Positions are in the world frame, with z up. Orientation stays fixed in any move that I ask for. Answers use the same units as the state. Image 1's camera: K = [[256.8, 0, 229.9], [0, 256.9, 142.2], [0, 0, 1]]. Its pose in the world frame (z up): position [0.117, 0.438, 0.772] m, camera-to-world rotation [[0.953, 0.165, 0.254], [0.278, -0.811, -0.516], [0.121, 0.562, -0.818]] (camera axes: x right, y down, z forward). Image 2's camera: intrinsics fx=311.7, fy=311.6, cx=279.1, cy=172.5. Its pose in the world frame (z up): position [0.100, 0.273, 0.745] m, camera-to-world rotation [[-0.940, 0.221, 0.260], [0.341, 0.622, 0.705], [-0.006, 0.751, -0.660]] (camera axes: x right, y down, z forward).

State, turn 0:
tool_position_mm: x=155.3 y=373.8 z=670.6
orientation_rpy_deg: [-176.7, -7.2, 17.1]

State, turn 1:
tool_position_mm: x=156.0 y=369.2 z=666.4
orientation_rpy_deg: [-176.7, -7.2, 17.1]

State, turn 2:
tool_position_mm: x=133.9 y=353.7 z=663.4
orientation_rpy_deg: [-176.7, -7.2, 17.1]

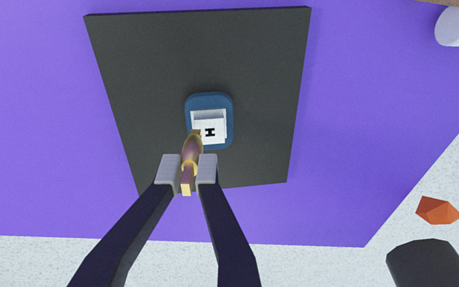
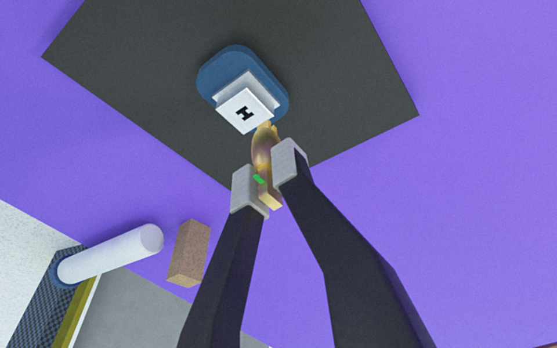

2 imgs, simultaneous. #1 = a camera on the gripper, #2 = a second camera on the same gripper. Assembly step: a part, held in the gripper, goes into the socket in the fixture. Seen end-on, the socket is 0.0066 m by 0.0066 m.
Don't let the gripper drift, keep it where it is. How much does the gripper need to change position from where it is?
x=0.0 y=0.0 z=0.0
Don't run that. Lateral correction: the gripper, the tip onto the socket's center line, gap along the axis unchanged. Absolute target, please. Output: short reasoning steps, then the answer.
Now at x=133.9 y=353.7 z=663.4
Move by x=10.0 y=-3.5 z=0.0
x: 133.9 + 10.0 = 143.9
y: 353.7 - 3.5 = 350.2
z: 663.4 + 0.0 = 663.4
Answer: x=143.9 y=350.2 z=663.4
